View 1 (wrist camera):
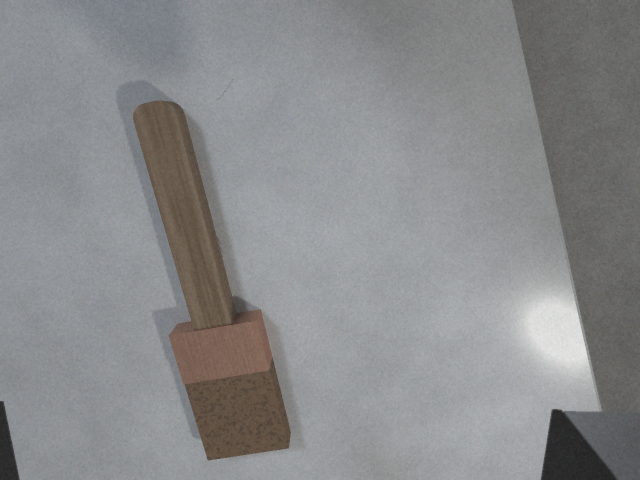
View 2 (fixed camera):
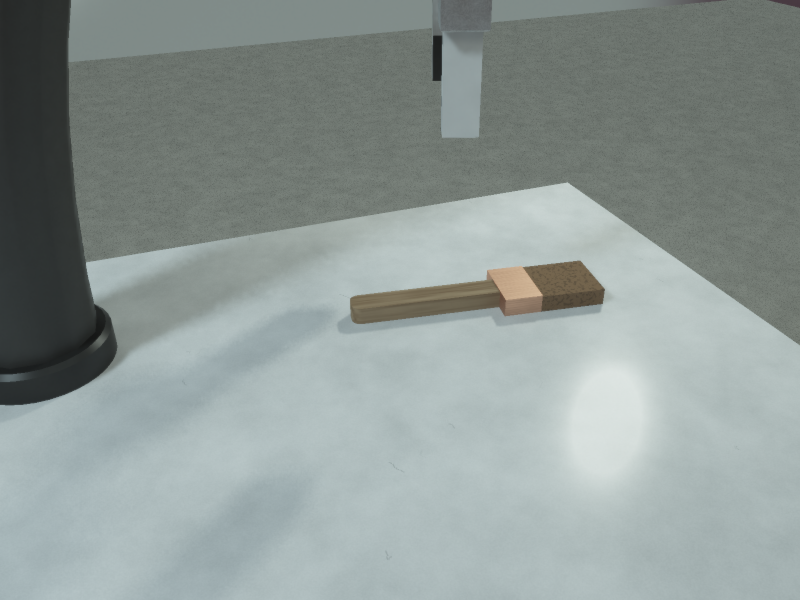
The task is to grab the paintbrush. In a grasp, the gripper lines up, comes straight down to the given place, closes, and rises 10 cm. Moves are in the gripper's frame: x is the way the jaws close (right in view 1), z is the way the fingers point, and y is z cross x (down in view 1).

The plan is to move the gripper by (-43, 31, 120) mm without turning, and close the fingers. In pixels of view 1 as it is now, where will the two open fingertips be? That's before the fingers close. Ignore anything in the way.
(106, 322) and (327, 325)

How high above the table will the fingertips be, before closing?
7 mm

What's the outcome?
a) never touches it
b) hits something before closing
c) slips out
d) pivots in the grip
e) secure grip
e

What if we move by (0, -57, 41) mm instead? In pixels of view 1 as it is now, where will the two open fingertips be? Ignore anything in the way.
(83, 144) and (498, 145)
